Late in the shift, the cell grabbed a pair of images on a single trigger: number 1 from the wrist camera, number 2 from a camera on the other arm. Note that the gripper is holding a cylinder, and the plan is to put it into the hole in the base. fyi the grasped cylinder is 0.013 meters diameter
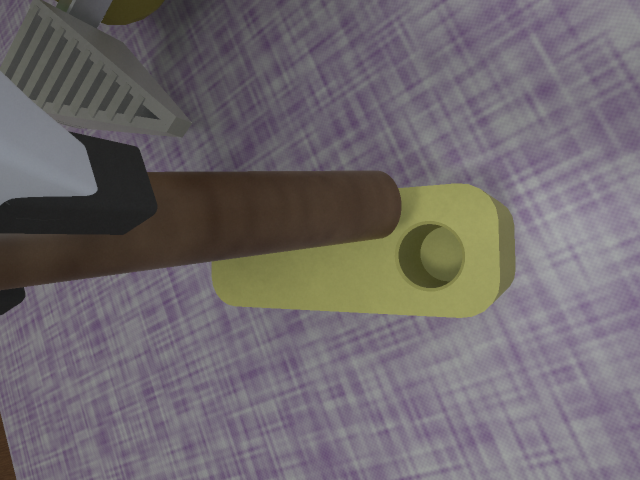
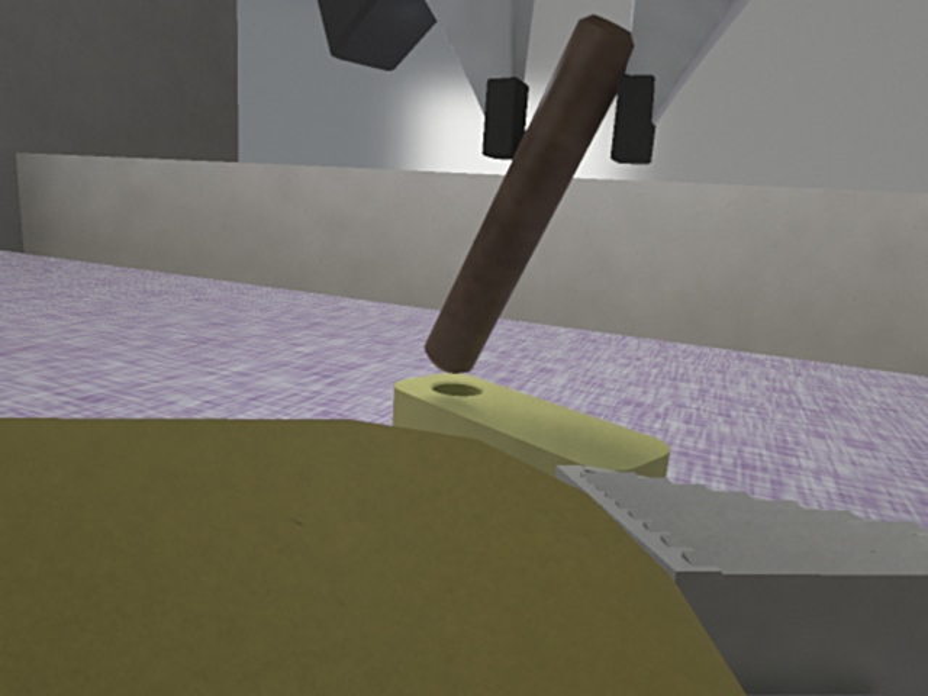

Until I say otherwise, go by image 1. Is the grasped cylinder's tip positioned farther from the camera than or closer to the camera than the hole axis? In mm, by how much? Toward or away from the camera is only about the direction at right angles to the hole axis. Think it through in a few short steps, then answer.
Image 1: tip at (382, 204), hole at (428, 256)
Image 2: tip at (445, 362), hole at (457, 388)
Let g be the gap along the axis, d the offset away from image 1's camera, and s the offset downward in image 1
s ≈ -9.8 mm
In image 1 it looks 7.2 mm out along the axis: 0.25 g + 0.95 d + 0.2 s = 7.2
In image 2 it looks 6.1 mm out along the axis: 0.96 g - 0.22 d + 0.17 s = 6.1
Solving: g = 9.7 mm, d = 7.1 mm
Answer: 7.1 mm farther
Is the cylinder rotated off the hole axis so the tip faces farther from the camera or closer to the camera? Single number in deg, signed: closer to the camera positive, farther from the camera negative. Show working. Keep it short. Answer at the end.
If it were straight, the cylinder would be seen about 20° from end-on
It's seen about 44° from end-on
Its tail end leans 44 - 20 = 24° farther from the camera, so its tip points closer to the camera
Answer: 24
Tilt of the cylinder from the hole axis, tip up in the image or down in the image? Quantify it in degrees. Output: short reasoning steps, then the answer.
Tip at (382, 204)
30 mm back along its center line: (244, 214)
If it were straight, that would be at (306, 188)
The difference has a component of 26.2 px down in the image
At about 6.97 px/mm, that's 26.2 / 6.97 = 3.8 mm
Its tail end leans asin(3.8 / 30) = 7° that way, so its tip points up in the image
Answer: 7° up
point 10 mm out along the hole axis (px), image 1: (415, 257)
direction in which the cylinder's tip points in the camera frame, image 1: [0.79, -0.10, 0.61]
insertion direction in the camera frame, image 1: [0.47, 0.00, 0.88]
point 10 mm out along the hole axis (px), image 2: (459, 351)
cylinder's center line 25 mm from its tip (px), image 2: (489, 274)
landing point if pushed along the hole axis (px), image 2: (443, 400)
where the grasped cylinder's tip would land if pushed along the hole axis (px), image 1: (398, 207)
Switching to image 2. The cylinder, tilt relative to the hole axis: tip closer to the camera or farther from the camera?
farther
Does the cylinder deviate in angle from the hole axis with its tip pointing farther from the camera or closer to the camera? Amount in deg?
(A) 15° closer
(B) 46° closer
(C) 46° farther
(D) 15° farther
D
